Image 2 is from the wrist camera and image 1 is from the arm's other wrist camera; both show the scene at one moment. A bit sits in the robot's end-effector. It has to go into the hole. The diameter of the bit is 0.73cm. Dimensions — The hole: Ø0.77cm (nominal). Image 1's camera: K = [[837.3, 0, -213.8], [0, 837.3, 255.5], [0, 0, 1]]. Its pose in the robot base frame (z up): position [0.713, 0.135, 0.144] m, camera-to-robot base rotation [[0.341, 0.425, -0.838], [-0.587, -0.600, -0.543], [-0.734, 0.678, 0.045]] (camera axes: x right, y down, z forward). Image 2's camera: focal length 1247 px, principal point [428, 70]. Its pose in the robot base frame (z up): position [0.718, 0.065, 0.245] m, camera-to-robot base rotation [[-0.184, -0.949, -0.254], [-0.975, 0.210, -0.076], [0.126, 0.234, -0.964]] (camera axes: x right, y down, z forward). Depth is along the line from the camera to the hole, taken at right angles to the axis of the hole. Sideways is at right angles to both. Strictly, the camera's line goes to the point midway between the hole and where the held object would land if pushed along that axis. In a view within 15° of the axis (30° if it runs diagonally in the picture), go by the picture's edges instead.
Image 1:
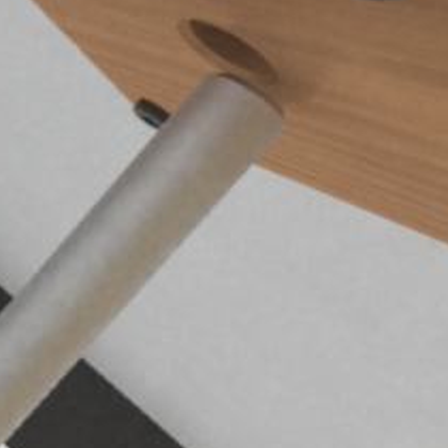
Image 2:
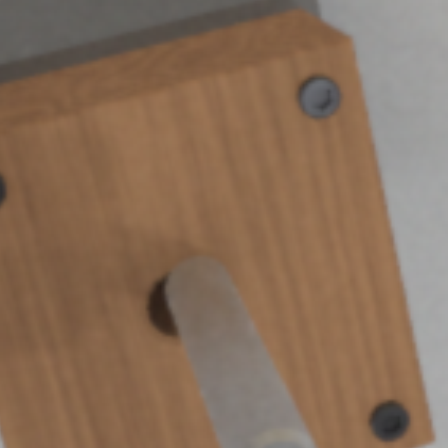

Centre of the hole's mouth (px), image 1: [225, 52]
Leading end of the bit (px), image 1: [250, 94]
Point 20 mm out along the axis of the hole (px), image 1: [67, 248]
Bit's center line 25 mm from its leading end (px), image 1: [42, 331]
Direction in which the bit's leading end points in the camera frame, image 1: [0.61, -0.77, -0.19]
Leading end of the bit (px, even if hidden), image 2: [197, 284]
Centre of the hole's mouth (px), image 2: [181, 307]
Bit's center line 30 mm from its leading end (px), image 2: [250, 408]
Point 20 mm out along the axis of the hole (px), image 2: [211, 379]
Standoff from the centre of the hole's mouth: 1.8 mm
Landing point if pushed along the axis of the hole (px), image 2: [194, 279]
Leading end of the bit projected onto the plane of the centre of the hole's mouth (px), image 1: [266, 76]

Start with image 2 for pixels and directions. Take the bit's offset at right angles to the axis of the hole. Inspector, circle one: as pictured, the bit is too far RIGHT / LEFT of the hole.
Right

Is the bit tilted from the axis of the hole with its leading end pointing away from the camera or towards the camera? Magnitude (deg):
Towards, 1.9°

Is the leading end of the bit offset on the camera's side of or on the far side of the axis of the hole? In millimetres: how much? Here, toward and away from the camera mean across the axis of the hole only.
Camera's side, 2.4 mm

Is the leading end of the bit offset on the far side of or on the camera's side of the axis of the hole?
Camera's side

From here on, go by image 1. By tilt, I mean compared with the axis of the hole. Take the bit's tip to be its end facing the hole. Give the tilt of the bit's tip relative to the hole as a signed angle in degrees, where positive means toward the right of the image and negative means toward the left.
+1.8°
